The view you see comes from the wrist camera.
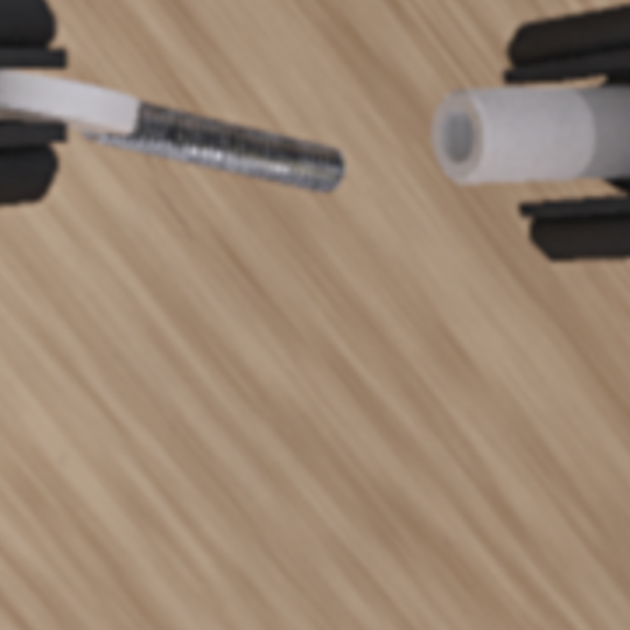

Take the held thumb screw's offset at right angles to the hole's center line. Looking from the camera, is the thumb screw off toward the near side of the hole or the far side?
Near side
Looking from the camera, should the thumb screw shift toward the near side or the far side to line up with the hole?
Far side
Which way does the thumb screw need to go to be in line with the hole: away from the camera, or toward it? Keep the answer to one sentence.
It needs to go away from the camera.
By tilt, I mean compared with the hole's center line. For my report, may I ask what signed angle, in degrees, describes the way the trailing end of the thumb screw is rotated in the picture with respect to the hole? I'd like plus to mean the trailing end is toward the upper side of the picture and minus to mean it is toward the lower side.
+11°
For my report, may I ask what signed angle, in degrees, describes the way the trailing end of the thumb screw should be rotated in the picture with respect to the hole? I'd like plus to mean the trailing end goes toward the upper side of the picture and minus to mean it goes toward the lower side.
-11°
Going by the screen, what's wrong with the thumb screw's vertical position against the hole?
It's low
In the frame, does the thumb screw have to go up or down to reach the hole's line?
It has to go up in the frame.
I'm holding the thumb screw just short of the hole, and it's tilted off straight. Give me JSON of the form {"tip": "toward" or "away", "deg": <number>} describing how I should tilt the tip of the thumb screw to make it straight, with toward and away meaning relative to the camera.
{"tip": "toward", "deg": 14}
